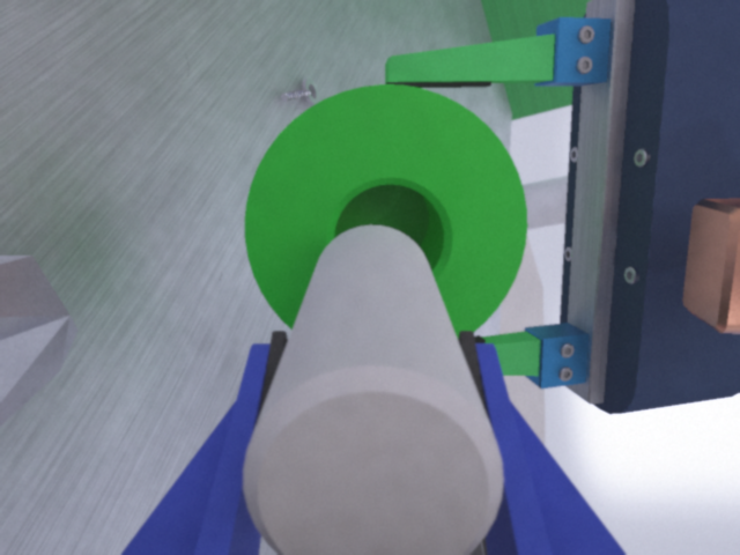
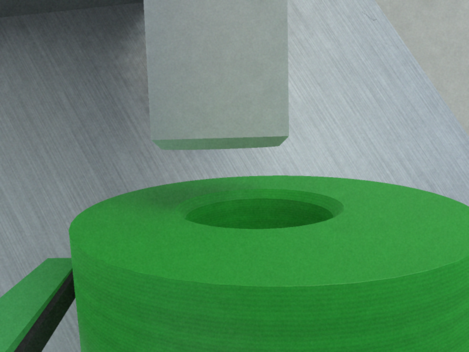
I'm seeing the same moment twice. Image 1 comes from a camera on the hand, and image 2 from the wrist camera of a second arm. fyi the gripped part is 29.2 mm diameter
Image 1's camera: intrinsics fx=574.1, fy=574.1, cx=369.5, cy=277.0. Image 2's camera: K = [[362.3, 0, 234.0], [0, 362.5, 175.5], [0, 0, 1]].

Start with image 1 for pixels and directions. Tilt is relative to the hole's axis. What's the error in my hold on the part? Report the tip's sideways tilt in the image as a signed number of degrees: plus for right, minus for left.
3°
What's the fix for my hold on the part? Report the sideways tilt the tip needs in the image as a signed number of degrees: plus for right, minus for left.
-3°
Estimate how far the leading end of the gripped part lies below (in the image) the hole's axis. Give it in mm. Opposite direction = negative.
7.6
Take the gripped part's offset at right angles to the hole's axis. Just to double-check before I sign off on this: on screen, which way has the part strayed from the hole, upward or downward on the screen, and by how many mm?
Downward, 7.6 mm
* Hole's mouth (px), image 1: [389, 241]
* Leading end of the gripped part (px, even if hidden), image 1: [372, 280]
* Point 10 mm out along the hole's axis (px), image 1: [392, 249]
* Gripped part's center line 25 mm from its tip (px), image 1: [372, 313]
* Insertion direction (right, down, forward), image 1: [-0.04, -0.27, 0.96]
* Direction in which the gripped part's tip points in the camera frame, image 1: [0.00, -0.27, 0.96]
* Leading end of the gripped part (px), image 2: [220, 147]
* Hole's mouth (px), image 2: [258, 204]
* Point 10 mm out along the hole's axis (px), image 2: [257, 156]
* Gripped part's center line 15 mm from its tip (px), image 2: [218, 76]
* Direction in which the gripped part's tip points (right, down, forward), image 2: [0.03, 0.99, 0.11]
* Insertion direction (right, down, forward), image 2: [0.03, 0.99, 0.15]
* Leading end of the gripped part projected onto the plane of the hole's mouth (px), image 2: [222, 199]
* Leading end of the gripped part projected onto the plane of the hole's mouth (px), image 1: [370, 269]
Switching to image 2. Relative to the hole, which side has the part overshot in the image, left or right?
Left
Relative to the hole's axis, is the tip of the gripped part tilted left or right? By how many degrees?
0°
